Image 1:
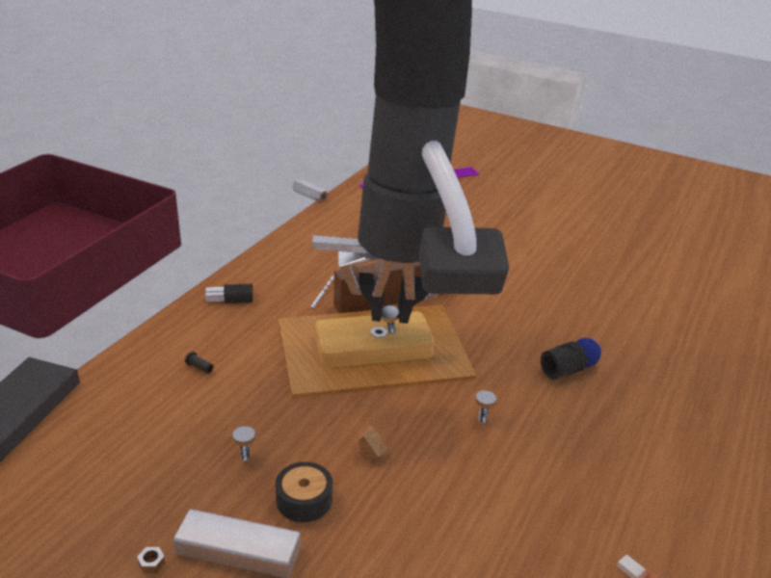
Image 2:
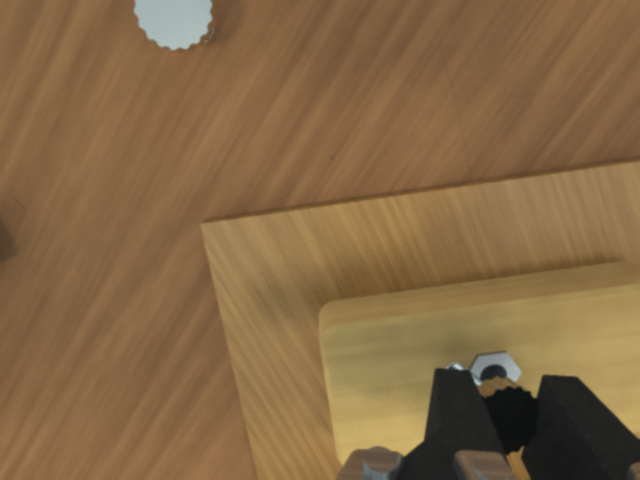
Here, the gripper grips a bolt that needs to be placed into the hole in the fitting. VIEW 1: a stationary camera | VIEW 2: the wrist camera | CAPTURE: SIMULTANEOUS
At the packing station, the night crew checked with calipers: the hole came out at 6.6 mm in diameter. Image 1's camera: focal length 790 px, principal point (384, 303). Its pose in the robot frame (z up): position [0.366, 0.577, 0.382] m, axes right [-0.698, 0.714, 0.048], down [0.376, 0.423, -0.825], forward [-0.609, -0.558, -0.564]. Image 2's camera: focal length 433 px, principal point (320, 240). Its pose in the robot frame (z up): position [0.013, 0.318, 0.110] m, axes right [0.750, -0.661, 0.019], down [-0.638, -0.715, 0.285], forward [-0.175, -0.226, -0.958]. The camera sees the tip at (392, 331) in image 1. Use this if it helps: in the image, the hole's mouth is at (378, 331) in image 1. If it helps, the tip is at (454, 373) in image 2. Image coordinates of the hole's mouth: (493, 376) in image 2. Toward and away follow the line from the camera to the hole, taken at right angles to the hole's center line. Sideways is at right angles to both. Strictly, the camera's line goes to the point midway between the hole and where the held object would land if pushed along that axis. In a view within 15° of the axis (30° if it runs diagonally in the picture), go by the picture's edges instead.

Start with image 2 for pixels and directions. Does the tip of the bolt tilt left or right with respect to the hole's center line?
left
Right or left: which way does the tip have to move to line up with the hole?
right
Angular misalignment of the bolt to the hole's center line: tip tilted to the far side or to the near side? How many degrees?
3° to the far side
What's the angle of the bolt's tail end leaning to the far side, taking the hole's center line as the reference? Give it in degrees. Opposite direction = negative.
-3
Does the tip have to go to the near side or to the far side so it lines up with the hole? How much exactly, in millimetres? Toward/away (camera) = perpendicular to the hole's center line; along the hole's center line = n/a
6 mm to the far side
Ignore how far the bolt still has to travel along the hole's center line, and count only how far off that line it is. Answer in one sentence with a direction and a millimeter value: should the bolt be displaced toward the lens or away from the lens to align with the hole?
It should be displaced 6 mm away from the lens.
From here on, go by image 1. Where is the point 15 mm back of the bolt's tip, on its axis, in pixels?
(390, 318)
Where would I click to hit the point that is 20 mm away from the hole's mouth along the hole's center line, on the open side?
(380, 310)
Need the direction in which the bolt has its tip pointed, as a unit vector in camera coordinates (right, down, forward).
[0.10, 0.71, 0.70]
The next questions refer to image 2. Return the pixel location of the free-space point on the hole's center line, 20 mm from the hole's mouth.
(533, 434)
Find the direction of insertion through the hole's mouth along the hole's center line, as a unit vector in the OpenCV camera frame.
[-0.02, -0.29, 0.96]
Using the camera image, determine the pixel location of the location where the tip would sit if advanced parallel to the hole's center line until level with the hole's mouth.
(453, 372)
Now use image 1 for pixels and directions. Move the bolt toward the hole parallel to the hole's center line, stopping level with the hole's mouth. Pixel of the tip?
(391, 332)
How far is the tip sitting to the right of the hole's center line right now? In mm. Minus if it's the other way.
+10
